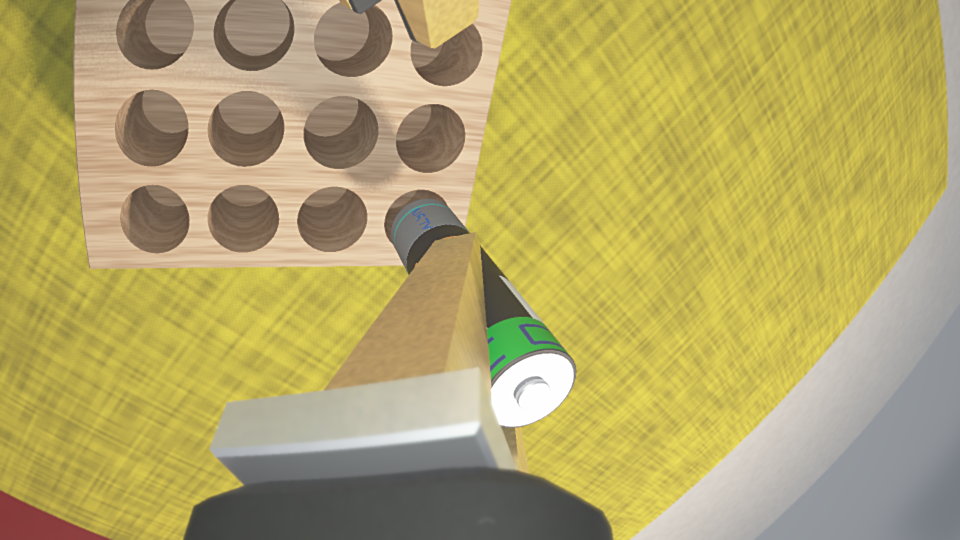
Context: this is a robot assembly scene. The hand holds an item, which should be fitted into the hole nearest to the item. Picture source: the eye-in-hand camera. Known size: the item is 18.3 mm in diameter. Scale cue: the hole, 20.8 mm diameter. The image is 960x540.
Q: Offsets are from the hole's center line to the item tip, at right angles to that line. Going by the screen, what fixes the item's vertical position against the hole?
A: Bring it lower

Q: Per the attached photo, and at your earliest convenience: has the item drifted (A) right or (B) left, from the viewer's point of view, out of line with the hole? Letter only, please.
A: B

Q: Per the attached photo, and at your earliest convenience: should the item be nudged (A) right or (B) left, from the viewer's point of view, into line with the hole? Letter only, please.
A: A
